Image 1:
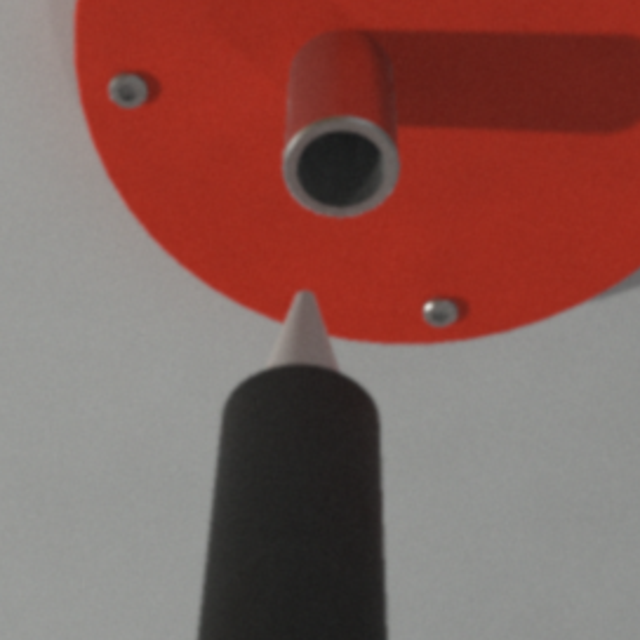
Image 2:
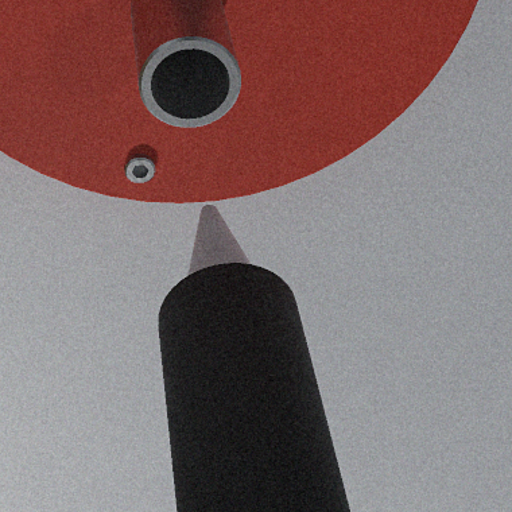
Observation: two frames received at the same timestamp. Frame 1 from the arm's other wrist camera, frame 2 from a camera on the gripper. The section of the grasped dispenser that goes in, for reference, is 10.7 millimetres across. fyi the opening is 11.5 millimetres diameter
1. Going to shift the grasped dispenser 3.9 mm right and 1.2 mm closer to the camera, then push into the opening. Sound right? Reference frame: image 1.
Yes. It's already straight, so go ahead.
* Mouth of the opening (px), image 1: (341, 169)
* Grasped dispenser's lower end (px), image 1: (305, 298)
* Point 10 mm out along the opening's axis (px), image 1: (340, 212)
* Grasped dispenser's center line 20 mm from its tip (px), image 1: (300, 418)
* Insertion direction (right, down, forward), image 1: [0.06, -0.64, 0.77]
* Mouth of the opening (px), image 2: (190, 84)
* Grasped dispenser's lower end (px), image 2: (209, 211)
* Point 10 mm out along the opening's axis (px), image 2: (197, 120)
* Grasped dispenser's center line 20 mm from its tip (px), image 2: (227, 312)
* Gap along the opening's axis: 25.9 mm
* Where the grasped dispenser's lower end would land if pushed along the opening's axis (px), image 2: (190, 109)
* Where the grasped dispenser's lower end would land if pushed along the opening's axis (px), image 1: (310, 177)
